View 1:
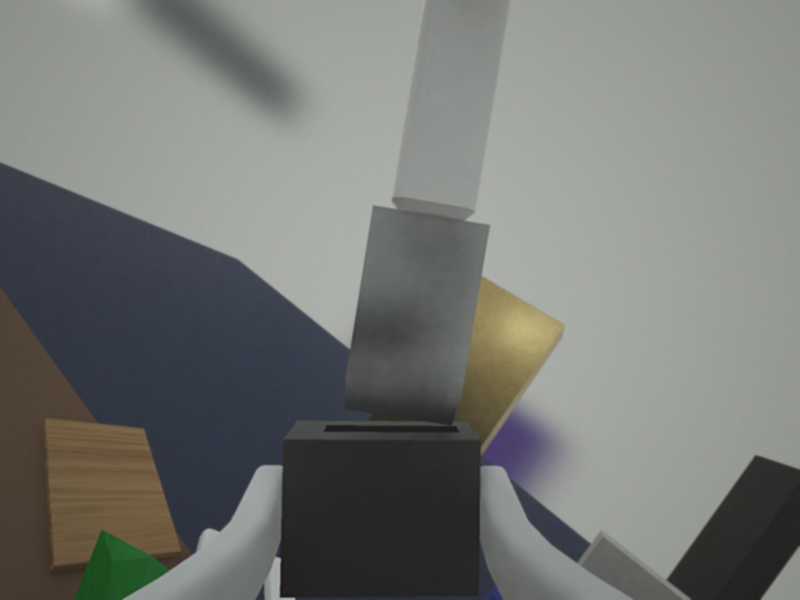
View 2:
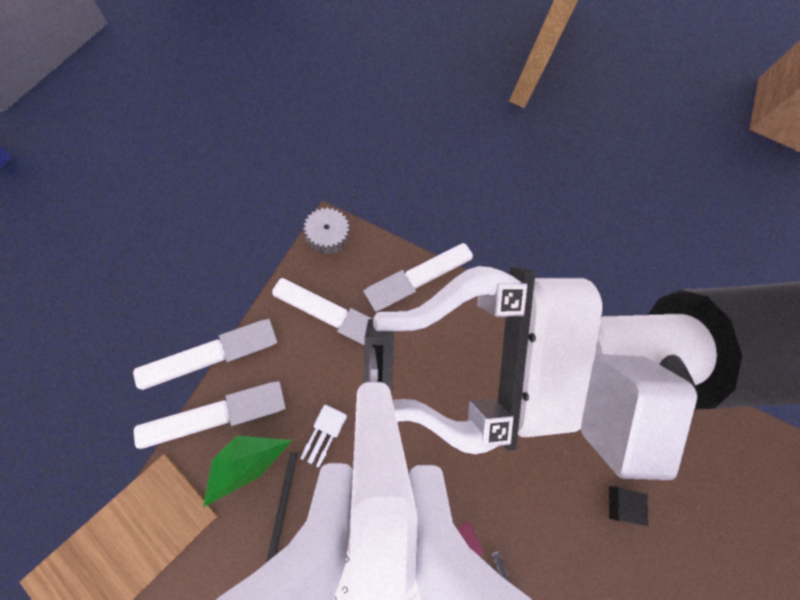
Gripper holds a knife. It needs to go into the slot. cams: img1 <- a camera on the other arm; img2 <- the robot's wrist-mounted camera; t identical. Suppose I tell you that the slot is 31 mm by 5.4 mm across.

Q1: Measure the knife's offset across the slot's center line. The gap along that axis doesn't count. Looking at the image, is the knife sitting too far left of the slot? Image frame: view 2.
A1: Yes
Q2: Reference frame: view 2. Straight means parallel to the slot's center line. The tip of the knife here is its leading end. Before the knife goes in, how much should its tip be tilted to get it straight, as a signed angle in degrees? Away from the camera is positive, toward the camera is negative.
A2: -8°
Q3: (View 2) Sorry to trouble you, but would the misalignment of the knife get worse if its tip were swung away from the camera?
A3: Yes
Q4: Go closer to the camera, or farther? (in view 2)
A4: Farther.
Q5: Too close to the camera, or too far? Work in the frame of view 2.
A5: Too close.
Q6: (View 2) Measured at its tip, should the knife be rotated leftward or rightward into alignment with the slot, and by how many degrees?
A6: Rightward, 3°
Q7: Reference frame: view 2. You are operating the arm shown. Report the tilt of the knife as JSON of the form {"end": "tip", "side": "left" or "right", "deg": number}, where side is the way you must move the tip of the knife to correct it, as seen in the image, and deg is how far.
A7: {"end": "tip", "side": "right", "deg": 3}
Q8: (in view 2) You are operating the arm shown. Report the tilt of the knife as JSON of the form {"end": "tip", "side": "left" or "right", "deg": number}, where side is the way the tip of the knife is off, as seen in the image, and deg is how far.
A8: {"end": "tip", "side": "left", "deg": 3}
